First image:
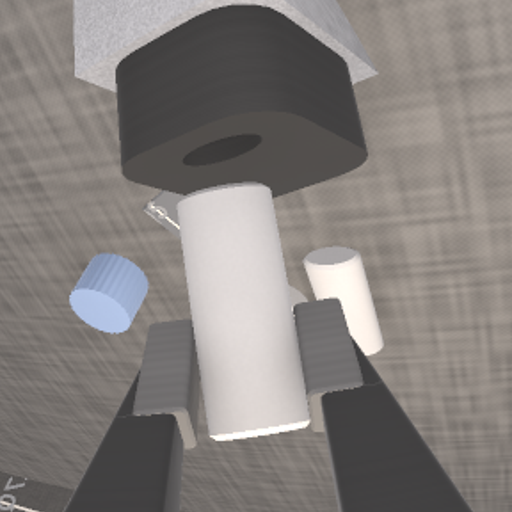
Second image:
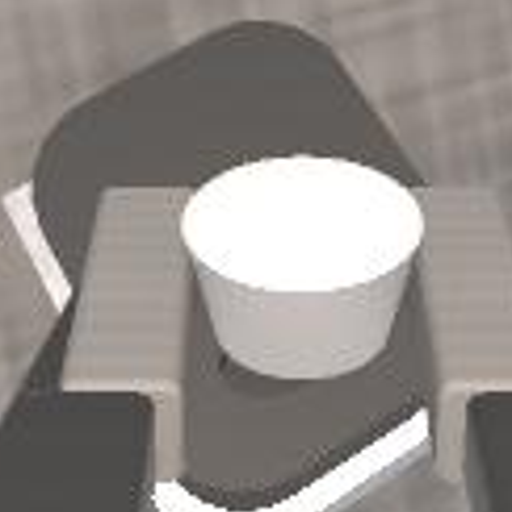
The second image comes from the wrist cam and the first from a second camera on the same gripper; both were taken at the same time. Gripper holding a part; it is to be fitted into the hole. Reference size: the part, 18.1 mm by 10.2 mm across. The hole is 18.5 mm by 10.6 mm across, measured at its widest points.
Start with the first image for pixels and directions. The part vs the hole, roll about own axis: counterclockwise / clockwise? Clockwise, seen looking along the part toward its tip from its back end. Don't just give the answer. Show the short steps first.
Across its tip, its midline runs from (182, 199) to (262, 185)
Matched to the hole, that would run from (191, 205) to (255, 178)
So it's rolled about 31° clockwise
Answer: Clockwise
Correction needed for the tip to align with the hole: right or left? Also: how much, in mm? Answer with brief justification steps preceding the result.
Tip at (222, 192), hole at (221, 150)
Gap along the axis ≈ 9.0 mm
Pushed straight in, it lands at (216, 148)
Its miss has a component of 4.3 px left
Scale that way ≈ 5.09 px/mm
Offset = 4.3 / 5.09 = 0.8 mm
Answer: 0.8 mm right
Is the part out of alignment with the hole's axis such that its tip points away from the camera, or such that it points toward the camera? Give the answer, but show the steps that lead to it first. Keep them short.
If it were straight, the part would be seen about 73° from end-on
It's seen about 70° from end-on
Its back end leans 73 - 70 = 3° toward the camera, so its tip points away from the camera
Answer: Away
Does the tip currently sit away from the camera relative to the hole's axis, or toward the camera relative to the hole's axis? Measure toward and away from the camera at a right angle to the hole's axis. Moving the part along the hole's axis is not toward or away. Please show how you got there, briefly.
The first image: tip at (222, 192), hole at (221, 150)
The second image: tip at (302, 330), hole at (293, 335)
Let g be the gap along the axis, d the offset away from the first image's camera, and s the offset to the right in the first image
s ≈ -0.8 mm
In the first image it looks 7.9 mm out along the axis: 0.93 g + 0.36 d = 7.9
In the second image it looks 0.6 mm out along the axis: 0.21 g + 0.98 d - 0.03 s = 0.6
Solving: g = 9.0 mm, d = -1.3 mm
Answer: Toward
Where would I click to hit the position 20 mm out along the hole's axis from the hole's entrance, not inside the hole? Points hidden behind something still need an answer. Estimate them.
(234, 249)
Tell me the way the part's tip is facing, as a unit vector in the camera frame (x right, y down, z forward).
[-0.15, -0.91, 0.38]
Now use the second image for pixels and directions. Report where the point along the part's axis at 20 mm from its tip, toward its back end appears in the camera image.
(302, 290)
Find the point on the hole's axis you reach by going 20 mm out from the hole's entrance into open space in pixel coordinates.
(297, 291)
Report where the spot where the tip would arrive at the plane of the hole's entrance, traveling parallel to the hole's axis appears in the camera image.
(300, 348)
